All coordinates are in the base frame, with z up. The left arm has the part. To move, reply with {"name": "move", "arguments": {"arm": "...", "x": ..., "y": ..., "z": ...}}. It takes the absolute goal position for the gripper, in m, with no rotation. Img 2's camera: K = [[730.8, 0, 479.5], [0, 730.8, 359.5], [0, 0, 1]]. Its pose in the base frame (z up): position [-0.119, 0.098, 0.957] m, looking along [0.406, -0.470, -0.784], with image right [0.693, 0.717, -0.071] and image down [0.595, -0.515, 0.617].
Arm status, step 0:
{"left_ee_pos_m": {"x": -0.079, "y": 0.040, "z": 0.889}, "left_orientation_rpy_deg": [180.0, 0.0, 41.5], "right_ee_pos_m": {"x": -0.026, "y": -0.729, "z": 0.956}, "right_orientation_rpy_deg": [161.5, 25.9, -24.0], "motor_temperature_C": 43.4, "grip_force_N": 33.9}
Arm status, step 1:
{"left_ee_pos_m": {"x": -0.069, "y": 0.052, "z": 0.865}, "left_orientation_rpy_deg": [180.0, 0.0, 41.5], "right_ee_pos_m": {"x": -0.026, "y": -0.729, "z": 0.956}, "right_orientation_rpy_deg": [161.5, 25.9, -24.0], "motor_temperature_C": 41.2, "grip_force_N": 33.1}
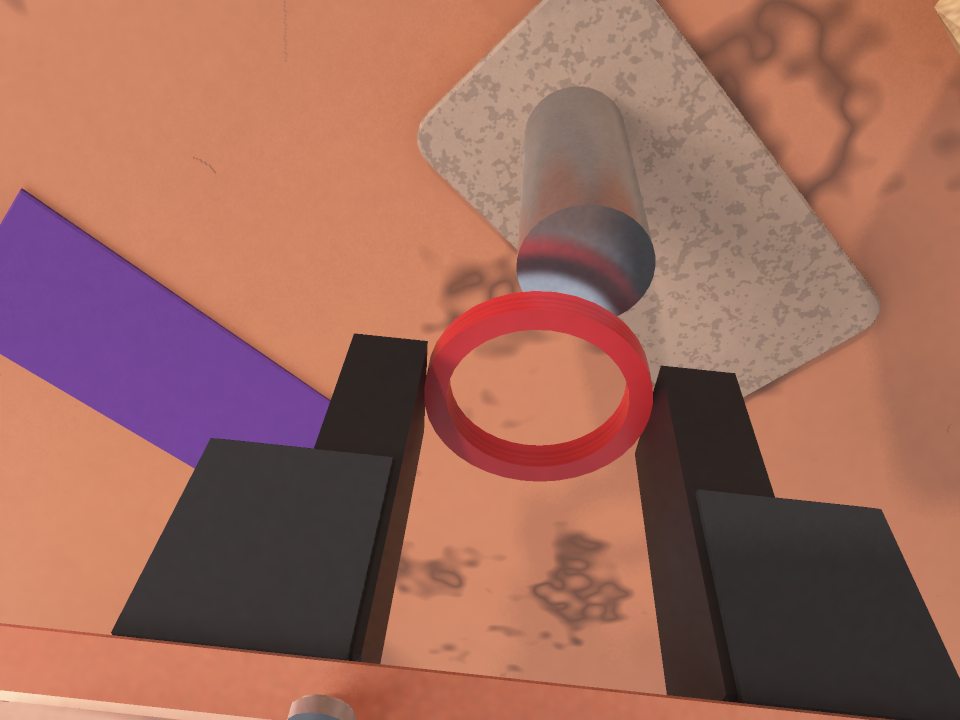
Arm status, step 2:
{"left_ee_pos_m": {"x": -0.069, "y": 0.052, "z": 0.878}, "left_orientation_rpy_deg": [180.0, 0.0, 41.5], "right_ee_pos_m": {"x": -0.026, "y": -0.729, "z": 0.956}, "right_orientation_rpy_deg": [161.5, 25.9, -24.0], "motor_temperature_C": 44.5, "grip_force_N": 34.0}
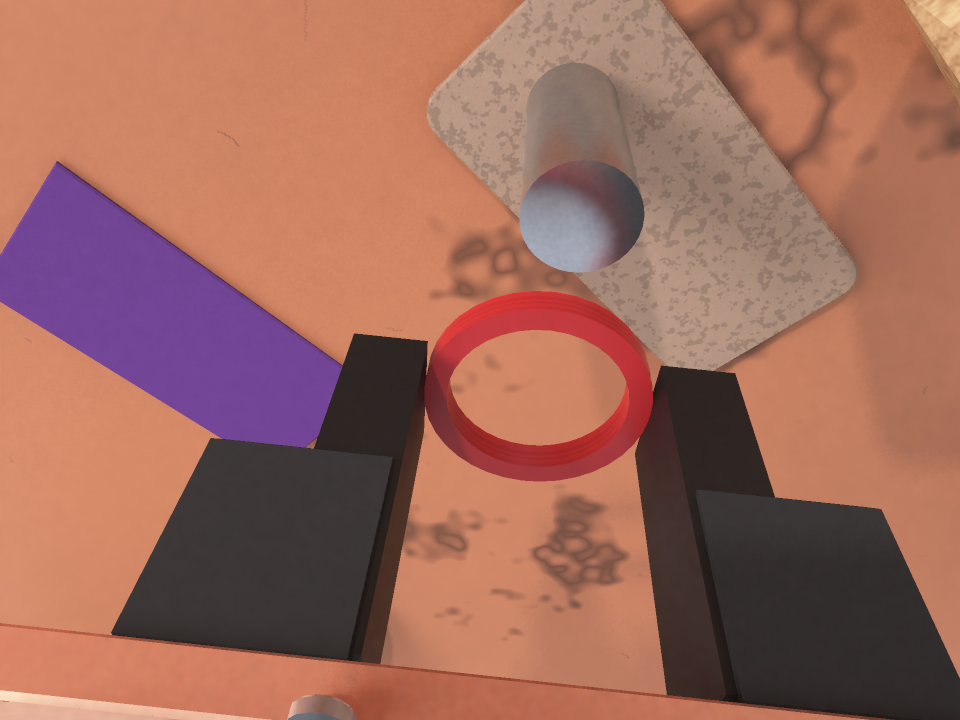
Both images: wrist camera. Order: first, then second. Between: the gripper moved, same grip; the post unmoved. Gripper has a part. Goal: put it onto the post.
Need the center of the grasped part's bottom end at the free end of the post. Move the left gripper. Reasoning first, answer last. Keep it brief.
Now at {"x": -0.069, "y": 0.052, "z": 0.878}
Move by {"x": -0.008, "y": 0.015, "z": -0.018}
x: -0.069 - 0.008 = -0.077
y: 0.052 + 0.015 = 0.067
z: 0.878 - 0.018 = 0.860
So: {"name": "move", "arguments": {"arm": "left", "x": -0.077, "y": 0.067, "z": 0.860}}
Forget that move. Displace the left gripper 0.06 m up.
{"name": "move", "arguments": {"arm": "left", "x": -0.069, "y": 0.052, "z": 0.938}}
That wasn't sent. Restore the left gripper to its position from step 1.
{"name": "move", "arguments": {"arm": "left", "x": -0.069, "y": 0.052, "z": 0.865}}
